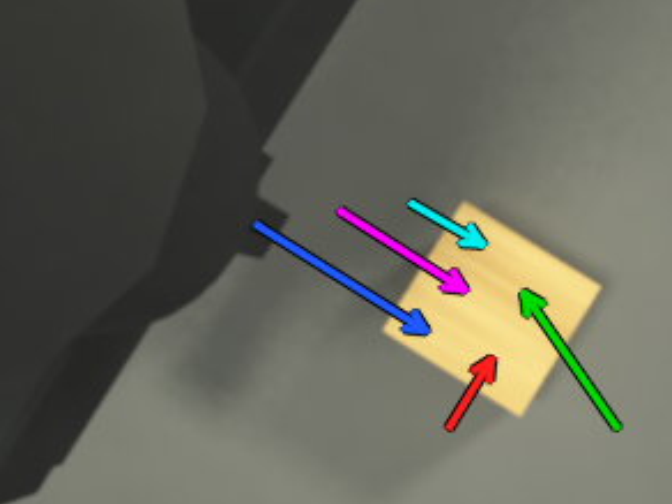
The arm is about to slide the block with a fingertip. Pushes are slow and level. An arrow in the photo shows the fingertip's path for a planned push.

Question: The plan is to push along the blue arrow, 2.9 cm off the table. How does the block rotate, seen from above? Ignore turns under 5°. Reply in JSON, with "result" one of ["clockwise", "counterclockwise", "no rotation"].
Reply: {"result": "counterclockwise"}

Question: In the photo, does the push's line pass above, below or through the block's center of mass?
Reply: Below it

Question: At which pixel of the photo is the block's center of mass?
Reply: (494, 309)

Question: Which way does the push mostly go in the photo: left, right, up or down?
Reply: right

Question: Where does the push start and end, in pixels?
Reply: From (257, 225) to (425, 330)
